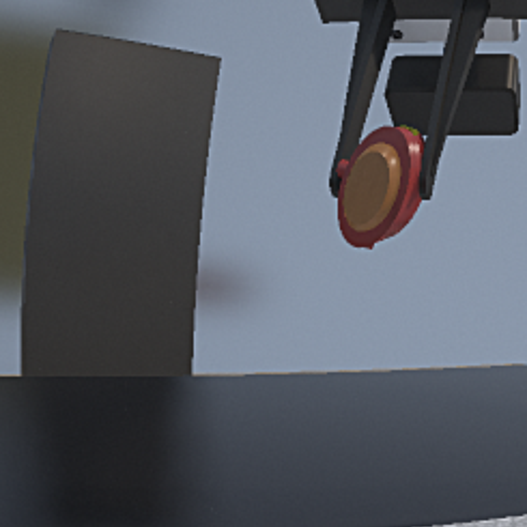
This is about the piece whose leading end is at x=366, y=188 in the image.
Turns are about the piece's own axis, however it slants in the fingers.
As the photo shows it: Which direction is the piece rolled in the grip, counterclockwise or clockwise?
clockwise
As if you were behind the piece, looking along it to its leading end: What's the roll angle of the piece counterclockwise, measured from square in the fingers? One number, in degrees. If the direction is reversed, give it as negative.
+18
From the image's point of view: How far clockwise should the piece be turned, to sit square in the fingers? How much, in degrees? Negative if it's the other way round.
-18
